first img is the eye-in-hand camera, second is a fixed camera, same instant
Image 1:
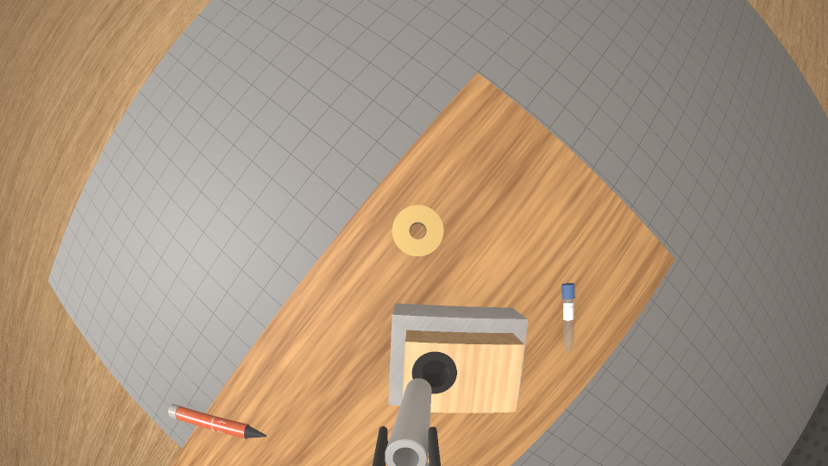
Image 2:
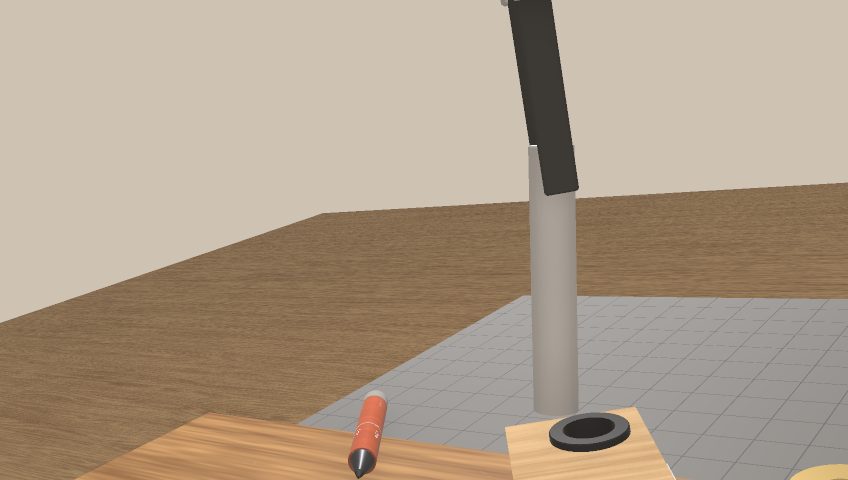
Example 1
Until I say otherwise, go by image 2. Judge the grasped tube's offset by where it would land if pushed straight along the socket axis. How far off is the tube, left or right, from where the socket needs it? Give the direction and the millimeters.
10.5 mm left
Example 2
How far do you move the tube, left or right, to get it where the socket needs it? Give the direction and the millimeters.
10.5 mm right
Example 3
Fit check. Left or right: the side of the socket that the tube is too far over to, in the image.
Left
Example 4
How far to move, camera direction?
8.9 mm toward the camera.
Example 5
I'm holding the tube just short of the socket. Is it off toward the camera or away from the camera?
It's off away from the camera.
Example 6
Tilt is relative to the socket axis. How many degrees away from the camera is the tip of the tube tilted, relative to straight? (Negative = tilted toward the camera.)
-4°
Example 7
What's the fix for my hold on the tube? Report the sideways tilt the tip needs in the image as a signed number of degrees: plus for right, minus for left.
8°
